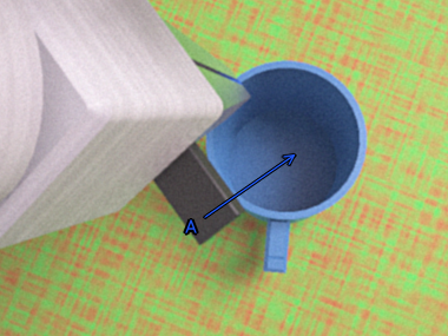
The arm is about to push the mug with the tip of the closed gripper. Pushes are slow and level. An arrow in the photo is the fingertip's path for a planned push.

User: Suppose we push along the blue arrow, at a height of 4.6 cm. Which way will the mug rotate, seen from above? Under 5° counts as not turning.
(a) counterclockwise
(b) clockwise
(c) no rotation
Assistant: c
